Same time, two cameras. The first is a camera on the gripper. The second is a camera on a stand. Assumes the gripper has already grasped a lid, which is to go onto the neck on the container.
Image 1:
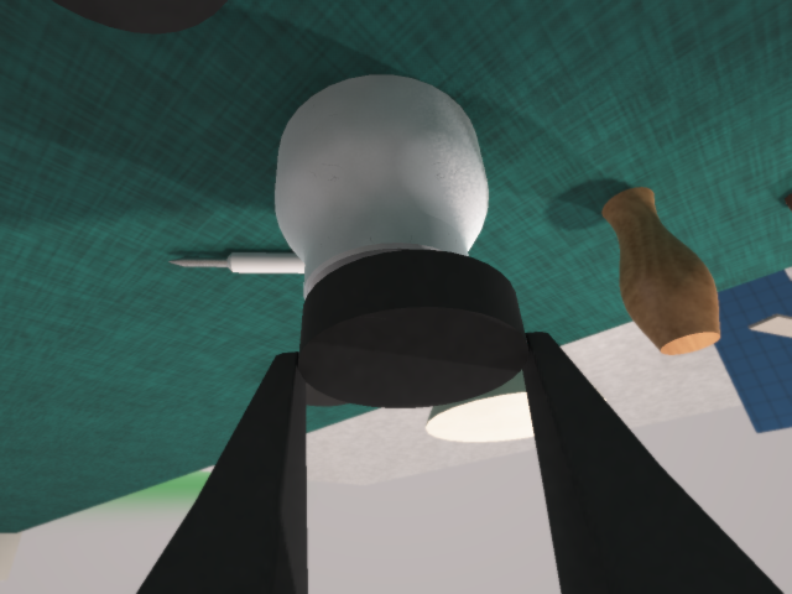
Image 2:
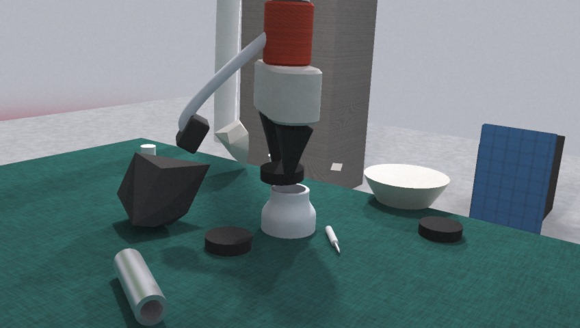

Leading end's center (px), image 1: [409, 318]
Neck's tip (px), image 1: [389, 299]
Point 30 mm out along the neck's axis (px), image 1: [396, 400]
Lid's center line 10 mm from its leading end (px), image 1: [411, 353]
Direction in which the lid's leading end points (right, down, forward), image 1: [-0.04, -0.85, 0.53]
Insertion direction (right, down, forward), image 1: [-0.07, -0.87, 0.49]
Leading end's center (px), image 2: [282, 178]
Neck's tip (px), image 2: [289, 188]
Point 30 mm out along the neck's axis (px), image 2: [291, 164]
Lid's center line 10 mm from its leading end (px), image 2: [282, 170]
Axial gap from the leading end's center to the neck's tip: 11.7 mm
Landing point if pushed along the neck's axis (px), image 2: [281, 187]
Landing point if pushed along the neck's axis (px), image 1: [405, 280]
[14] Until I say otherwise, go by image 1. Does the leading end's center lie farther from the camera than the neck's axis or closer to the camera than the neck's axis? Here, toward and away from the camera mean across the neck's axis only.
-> Closer
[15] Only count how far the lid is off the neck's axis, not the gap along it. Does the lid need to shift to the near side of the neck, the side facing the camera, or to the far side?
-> far
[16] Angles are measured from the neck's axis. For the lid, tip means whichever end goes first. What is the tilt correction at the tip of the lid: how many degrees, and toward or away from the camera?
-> 3° toward the camera
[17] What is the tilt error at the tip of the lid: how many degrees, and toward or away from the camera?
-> 3° away from the camera
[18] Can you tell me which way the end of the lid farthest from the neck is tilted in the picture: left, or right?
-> Left
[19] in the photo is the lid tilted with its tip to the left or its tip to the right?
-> right
